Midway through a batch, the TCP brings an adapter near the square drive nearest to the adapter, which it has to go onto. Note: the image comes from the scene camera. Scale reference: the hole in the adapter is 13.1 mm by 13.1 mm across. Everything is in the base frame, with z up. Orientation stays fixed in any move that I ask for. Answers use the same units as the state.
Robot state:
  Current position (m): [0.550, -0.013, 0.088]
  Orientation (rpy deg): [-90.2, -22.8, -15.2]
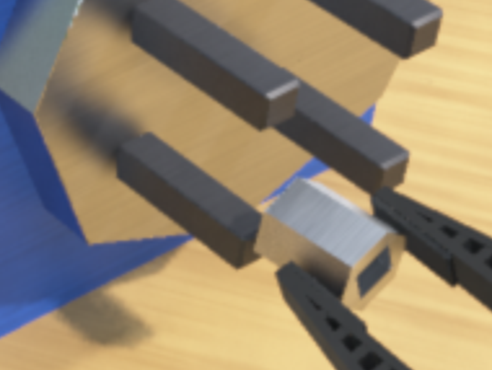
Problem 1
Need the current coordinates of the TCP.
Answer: [0.550, -0.013, 0.088]

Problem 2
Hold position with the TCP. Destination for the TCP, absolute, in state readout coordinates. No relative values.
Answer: [0.550, -0.013, 0.088]
